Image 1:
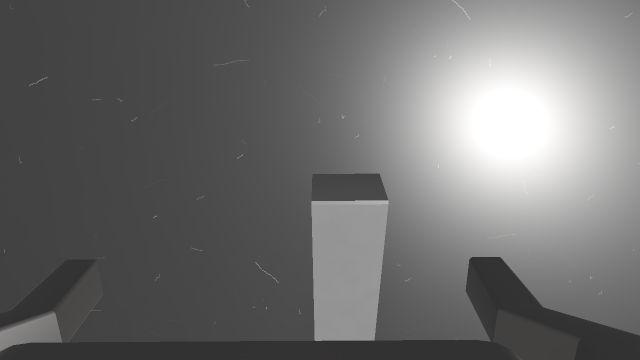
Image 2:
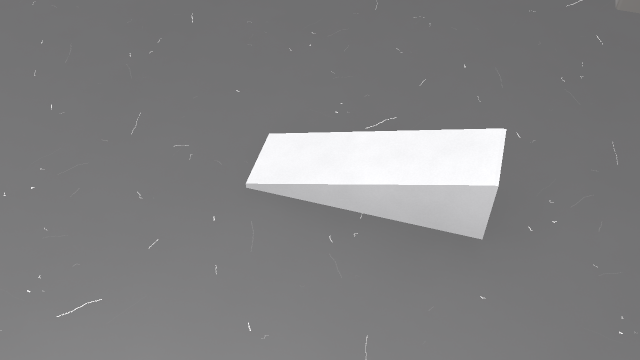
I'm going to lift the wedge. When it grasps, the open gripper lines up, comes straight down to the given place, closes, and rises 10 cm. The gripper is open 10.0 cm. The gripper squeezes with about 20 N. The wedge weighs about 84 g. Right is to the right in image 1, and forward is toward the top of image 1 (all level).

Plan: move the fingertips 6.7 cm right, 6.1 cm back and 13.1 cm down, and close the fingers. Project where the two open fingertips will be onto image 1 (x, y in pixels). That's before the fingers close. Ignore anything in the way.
(332, 245) and (508, 244)

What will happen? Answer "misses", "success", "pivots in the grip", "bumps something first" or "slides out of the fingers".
bumps something first

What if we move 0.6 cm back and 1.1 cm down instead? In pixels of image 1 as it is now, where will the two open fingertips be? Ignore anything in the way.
(118, 275) and (455, 273)

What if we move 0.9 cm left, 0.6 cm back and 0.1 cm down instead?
(73, 293) and (432, 291)
